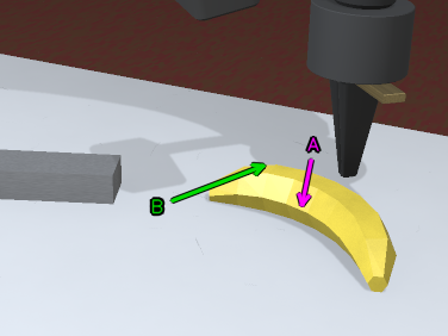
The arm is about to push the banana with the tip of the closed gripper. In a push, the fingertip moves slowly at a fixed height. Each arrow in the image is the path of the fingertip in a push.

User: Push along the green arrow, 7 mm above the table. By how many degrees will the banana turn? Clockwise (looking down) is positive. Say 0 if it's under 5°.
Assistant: 26
